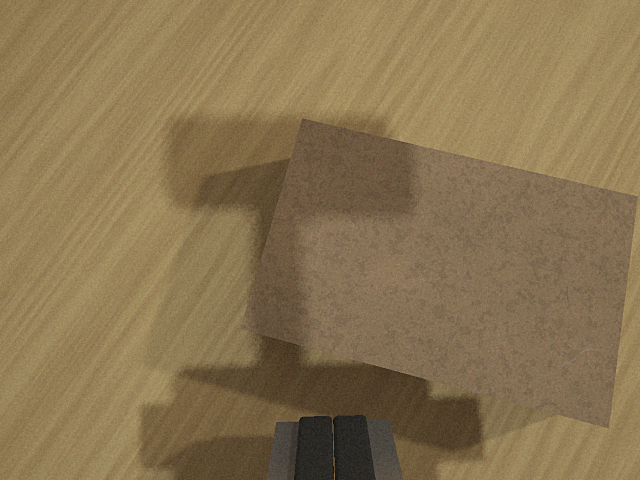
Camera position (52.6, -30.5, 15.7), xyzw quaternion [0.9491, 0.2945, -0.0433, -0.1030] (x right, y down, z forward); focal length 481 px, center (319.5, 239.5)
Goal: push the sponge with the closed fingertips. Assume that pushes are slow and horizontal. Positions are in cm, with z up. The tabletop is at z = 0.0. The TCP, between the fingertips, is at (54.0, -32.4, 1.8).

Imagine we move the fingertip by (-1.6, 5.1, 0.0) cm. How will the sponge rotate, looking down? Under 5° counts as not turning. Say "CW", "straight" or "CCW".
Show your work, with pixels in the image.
The push goes from (333, 435) to (384, 250).
In the image, it goes mostly up.
The center of mass is at (433, 269). Projected to the push's height, it's at (436, 266).
The push's line passes left of the center of mass.
Pushing up, left of the center of mass, turns it clockwise.
Answer: CW

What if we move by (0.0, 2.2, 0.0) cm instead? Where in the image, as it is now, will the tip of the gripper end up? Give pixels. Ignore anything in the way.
(378, 365)
